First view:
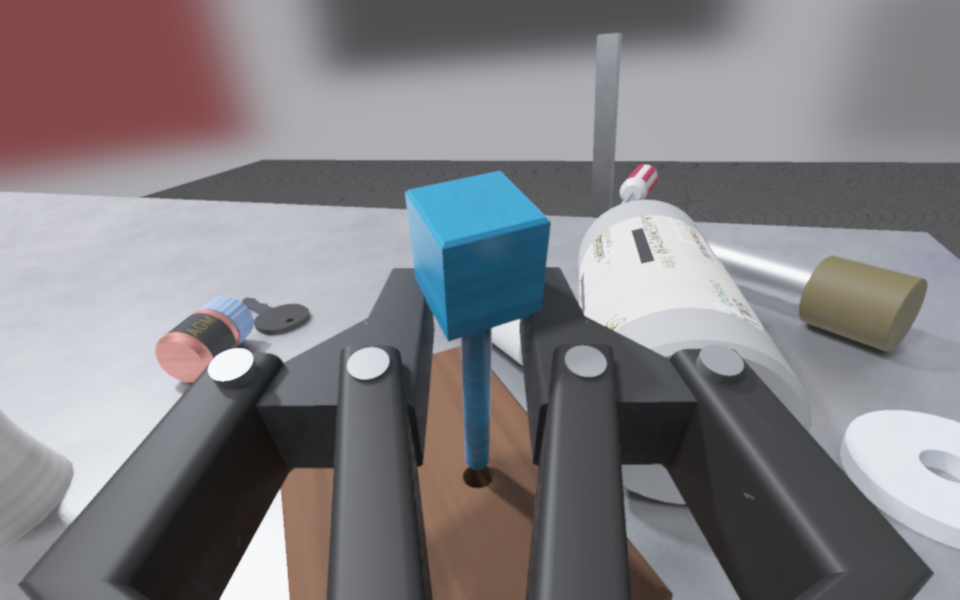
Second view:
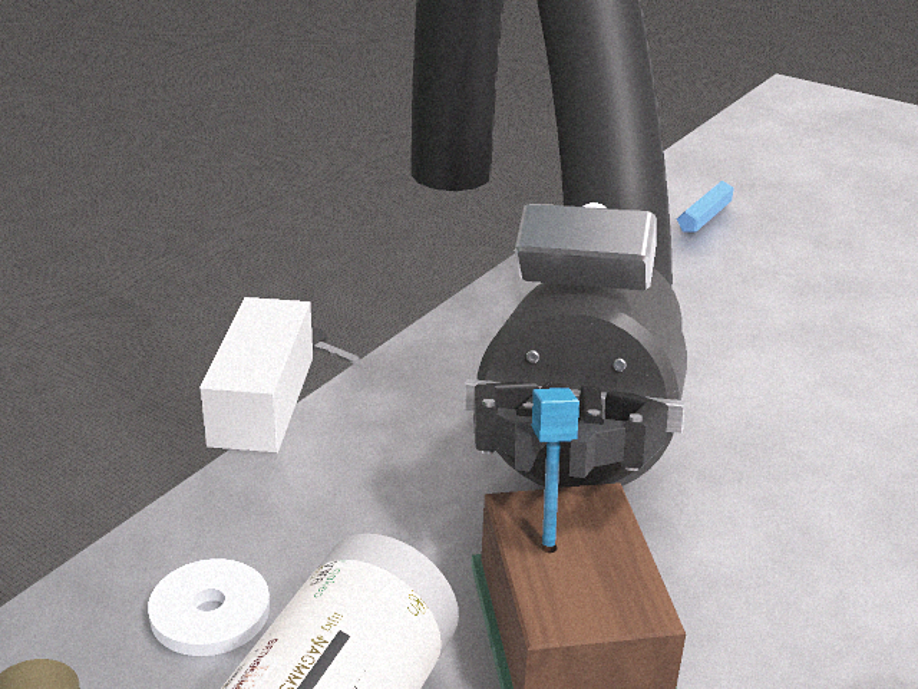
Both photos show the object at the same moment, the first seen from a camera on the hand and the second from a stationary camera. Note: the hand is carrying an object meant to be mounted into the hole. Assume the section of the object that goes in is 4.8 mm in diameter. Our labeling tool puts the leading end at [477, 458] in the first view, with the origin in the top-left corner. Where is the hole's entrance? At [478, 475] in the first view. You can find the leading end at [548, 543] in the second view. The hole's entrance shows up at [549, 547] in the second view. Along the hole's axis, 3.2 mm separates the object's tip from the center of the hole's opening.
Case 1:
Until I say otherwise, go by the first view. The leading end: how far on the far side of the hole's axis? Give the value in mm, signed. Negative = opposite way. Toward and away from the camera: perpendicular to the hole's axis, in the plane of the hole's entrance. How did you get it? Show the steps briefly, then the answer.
The first view: leading end at [477, 458], hole at [478, 475]
The second view: leading end at [548, 543], hole at [549, 547]
Let g be the gap along the axis, d the offset away from the first view's camera, and s the offset to the right in the first view
s ≈ 0.2 mm
In the first view it looks 3.2 mm out along the axis: 0.68 g + 0.74 d = 3.2
In the second view it looks 1.4 mm out along the axis: 0.75 g - 0.67 d + 0.03 s = 1.4
Solving: g = 3.1 mm, d = 1.4 mm
=> 1.4
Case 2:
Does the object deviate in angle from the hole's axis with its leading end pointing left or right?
Left
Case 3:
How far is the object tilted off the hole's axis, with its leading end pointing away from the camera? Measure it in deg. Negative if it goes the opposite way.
14
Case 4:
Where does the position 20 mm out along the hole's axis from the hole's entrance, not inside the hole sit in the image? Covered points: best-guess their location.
[470, 395]
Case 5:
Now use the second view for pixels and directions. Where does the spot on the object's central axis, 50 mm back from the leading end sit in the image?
[555, 414]
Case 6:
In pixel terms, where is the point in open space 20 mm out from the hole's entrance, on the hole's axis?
[552, 504]
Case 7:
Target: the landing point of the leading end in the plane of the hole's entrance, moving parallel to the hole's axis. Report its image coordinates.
[548, 549]
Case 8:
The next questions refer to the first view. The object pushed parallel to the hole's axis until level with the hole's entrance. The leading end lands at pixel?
[478, 469]
